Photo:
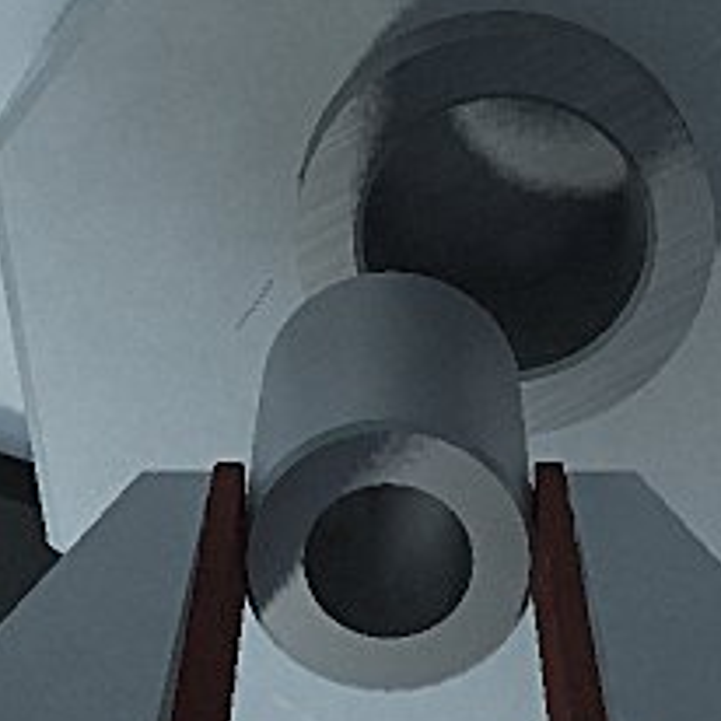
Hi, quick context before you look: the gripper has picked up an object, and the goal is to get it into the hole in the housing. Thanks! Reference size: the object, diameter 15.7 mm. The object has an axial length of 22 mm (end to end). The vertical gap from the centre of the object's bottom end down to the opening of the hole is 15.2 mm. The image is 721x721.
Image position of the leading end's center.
(391, 393)
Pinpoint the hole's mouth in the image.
(505, 239)
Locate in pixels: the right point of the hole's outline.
(648, 229)
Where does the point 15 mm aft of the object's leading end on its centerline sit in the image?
(389, 503)
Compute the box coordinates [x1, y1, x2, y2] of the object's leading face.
[262, 272, 519, 510]
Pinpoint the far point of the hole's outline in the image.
(514, 374)
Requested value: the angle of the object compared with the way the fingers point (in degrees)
2
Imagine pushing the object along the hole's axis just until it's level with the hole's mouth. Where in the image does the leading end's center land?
(390, 309)
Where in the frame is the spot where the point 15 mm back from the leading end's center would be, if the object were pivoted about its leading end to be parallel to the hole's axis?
(391, 494)
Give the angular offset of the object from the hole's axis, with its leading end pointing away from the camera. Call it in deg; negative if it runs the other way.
-2
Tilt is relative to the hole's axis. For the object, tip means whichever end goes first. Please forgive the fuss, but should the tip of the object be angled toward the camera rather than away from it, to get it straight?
No
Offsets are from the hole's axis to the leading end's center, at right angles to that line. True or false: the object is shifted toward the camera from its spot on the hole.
False
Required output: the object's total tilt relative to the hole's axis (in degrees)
2
